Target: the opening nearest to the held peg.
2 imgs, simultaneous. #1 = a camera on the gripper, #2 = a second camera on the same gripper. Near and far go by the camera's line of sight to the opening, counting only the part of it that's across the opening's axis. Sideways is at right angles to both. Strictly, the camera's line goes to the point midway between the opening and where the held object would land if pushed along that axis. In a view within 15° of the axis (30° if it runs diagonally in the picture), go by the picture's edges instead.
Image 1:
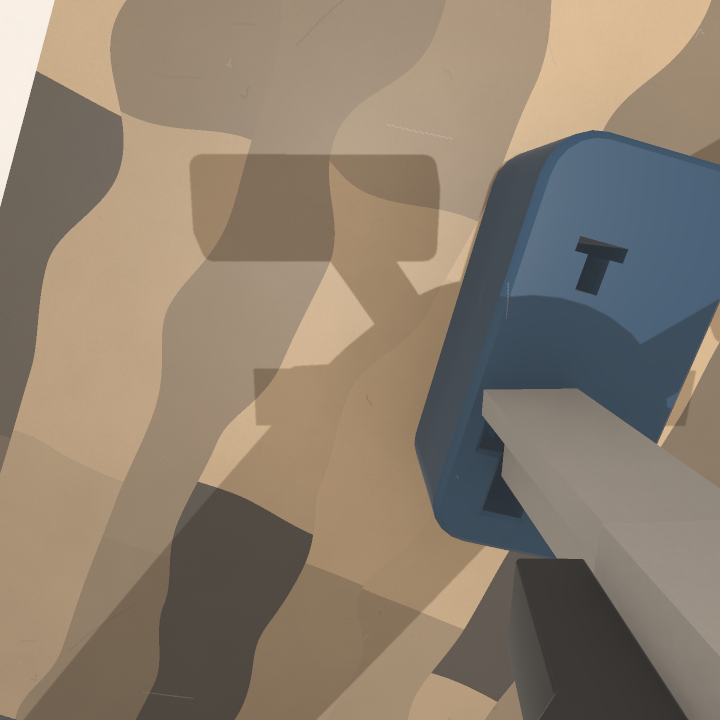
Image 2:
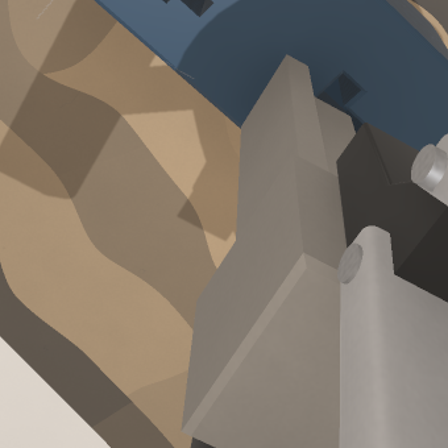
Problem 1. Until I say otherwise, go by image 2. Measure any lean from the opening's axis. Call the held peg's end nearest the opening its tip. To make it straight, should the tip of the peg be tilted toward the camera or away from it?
The tip should be tilted 2° toward the camera.

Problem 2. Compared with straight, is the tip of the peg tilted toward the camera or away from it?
The tip is tilted 2° away from the camera.

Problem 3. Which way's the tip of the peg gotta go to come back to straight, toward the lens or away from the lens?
Toward

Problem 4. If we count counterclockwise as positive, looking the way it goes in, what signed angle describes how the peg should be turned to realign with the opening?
-14°

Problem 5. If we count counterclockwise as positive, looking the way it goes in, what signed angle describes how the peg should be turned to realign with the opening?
-14°

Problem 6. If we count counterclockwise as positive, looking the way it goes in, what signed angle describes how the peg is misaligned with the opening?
14°

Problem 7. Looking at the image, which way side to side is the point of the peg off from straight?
Left

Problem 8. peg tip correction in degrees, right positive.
2

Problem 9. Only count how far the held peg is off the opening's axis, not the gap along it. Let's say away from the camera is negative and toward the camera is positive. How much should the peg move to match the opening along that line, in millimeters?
-7.9 mm

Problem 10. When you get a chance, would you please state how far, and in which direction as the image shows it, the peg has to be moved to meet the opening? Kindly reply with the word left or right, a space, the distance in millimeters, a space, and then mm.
right 9.3 mm
